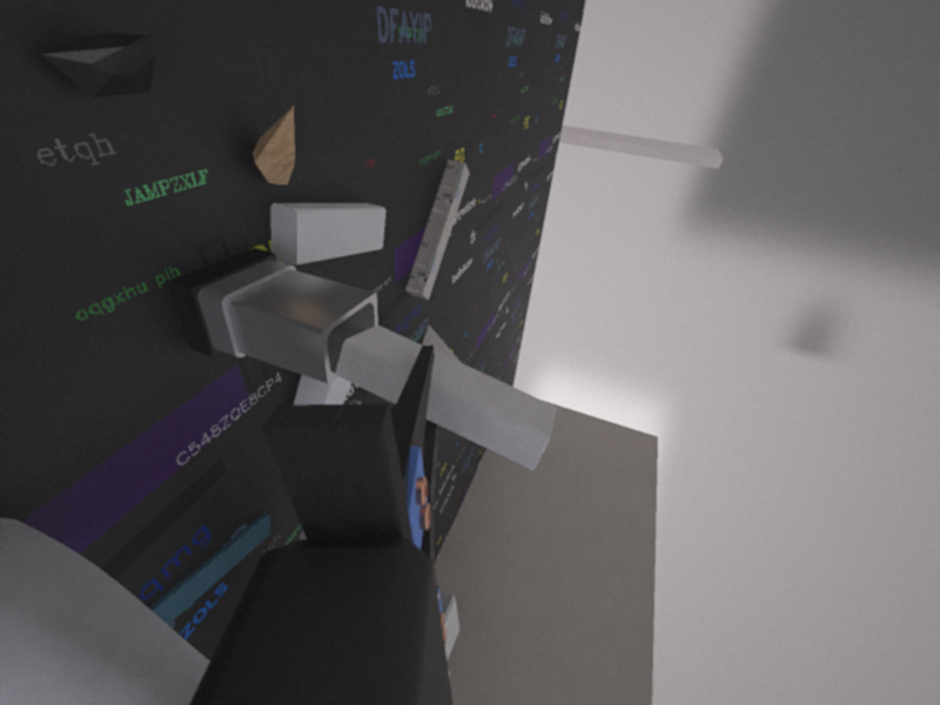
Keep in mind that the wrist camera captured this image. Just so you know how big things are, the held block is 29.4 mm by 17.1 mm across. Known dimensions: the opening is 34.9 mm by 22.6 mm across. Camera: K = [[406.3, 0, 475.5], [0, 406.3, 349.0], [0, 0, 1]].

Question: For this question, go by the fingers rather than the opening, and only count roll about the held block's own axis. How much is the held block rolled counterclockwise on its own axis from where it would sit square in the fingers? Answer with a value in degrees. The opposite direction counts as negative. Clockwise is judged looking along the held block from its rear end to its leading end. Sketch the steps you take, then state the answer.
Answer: Across its leading end, its midline runs from (353, 366) to (363, 331)
Square in the fingers, that would run from (356, 363) to (360, 333)
So it's rolled about 16° clockwise
Answer: -16
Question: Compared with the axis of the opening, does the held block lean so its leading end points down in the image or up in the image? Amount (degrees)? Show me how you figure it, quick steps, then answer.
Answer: Leading end at (358, 348)
50 mm back along its center line: (463, 398)
If it were straight, that would be at (466, 383)
The difference has a component of 15.3 px down in the image
At about 2.48 px/mm, that's 15.3 / 2.48 = 6.2 mm
Its rear end leans asin(6.2 / 50) = 7° that way, so its leading end points up in the image
Answer: Up, 7 degrees
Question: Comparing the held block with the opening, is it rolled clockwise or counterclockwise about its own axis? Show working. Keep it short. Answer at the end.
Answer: Across its leading end, its midline runs from (353, 366) to (363, 331)
Matched to the opening, that would run from (356, 363) to (360, 333)
So it's rolled about 16° clockwise
Answer: Clockwise
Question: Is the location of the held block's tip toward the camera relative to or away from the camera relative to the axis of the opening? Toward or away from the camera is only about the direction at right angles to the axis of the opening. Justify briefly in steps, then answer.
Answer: Leading end at (358, 348), opening at (353, 336)
Gap along the axis ≈ 7.4 mm
Pushed straight in, it lands at (343, 344)
Its miss has a component of 7.1 px toward the camera
Scale that way ≈ 1.21 px/mm
Offset = 7.1 / 1.21 = 5.9 mm
Answer: Toward
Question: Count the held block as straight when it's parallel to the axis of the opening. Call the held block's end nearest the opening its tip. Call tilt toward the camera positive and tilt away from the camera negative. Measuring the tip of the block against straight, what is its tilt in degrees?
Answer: +6°
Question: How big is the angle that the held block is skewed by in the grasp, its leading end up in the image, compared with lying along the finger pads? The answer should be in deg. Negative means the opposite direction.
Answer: 18
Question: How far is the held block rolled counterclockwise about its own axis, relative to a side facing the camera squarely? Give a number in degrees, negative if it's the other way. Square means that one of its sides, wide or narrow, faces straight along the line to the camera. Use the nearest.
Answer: 28
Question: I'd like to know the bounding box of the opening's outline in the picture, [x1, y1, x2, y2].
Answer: [325, 298, 375, 378]
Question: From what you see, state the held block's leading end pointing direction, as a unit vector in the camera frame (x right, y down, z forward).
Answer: [-0.90, -0.41, 0.13]
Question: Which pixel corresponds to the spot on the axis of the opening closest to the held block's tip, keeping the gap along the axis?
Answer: (367, 341)
